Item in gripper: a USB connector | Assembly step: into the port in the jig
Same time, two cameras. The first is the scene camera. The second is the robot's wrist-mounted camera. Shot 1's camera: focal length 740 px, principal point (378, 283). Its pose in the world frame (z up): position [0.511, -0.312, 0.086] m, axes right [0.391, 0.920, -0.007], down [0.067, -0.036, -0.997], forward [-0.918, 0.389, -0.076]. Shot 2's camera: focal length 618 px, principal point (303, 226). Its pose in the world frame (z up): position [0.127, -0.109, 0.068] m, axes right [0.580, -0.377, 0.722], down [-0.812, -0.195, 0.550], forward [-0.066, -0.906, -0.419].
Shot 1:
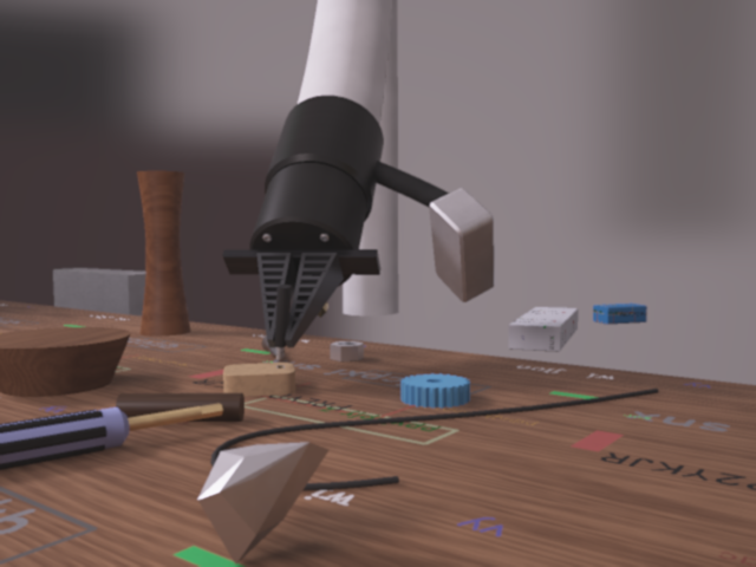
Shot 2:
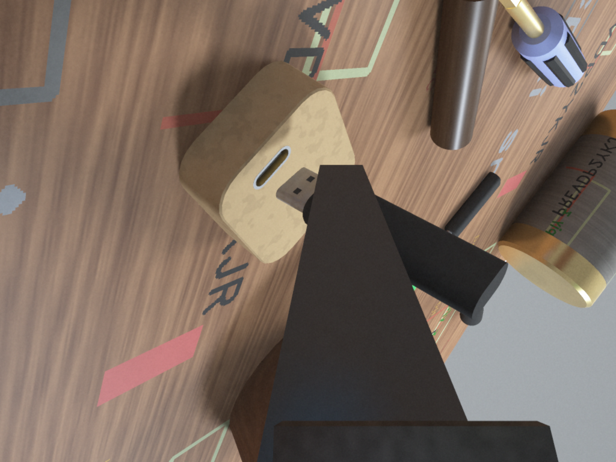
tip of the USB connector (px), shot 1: (280, 357)
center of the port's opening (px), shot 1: (280, 366)
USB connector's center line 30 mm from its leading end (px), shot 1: (283, 303)
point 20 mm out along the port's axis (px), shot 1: (279, 330)
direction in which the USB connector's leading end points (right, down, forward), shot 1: [-0.08, 0.98, 0.16]
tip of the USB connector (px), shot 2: (290, 182)
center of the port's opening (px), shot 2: (272, 167)
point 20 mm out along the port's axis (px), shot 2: (355, 228)
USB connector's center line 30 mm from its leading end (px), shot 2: (435, 261)
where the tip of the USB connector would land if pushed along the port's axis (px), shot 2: (271, 168)
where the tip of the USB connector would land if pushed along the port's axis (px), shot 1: (280, 366)

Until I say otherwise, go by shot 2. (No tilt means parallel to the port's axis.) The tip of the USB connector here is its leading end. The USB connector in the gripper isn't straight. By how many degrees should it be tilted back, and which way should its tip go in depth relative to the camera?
3°, tip toward the camera

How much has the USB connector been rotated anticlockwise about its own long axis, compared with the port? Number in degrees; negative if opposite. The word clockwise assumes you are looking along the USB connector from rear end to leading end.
-20

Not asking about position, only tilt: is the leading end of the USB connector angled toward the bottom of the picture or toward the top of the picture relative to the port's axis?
down

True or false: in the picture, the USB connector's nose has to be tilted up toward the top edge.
True
